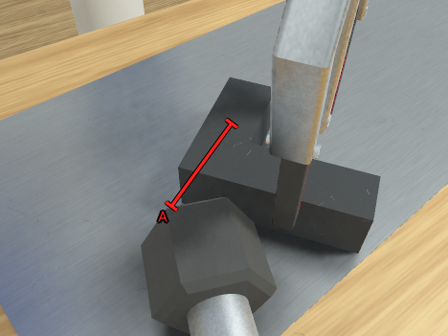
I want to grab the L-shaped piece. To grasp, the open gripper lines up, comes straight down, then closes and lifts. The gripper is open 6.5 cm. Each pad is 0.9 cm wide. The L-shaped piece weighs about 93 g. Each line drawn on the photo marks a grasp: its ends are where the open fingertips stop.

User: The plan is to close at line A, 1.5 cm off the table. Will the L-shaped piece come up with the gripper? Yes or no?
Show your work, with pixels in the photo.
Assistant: Open fingertips: (171, 206) and (231, 123)
Way in: a finger hits the L-shaped piece at (224, 103).
Answer: No
